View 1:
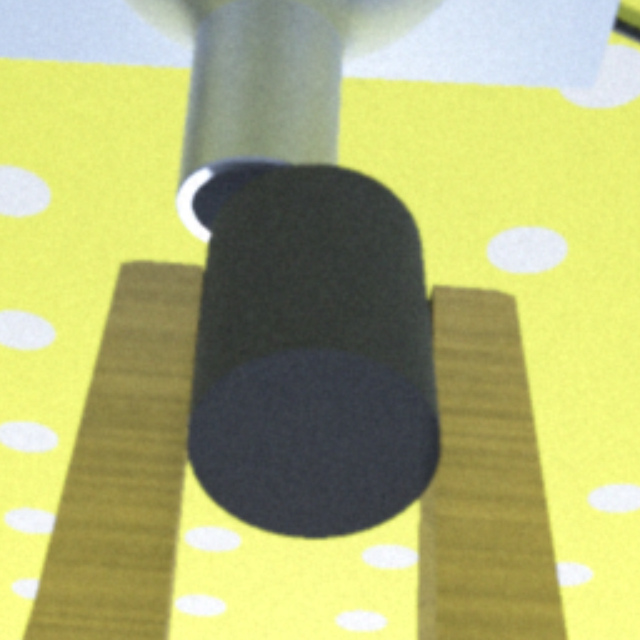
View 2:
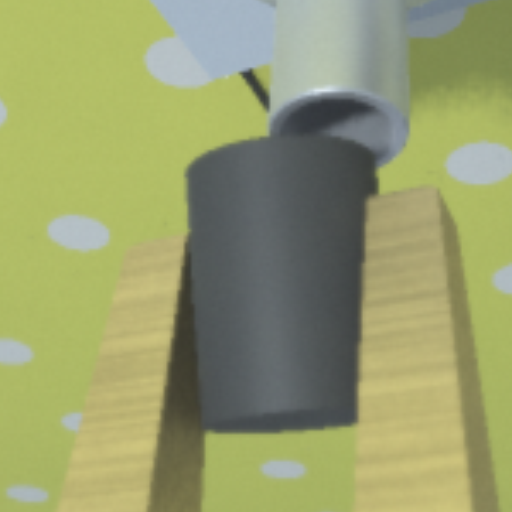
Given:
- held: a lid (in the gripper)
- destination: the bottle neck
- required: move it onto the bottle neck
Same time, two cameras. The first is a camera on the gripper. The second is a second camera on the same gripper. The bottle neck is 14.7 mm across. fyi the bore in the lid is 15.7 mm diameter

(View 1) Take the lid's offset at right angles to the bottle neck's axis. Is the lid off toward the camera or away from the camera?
away from the camera
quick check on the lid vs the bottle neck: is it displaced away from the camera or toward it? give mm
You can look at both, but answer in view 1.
away from the camera, 2 mm
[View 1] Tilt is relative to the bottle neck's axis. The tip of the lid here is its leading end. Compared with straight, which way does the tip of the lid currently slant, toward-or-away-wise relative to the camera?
Away from the camera
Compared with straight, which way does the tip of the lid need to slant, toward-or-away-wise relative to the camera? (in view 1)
Toward the camera
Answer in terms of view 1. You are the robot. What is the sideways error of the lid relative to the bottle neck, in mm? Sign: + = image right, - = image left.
+6 mm
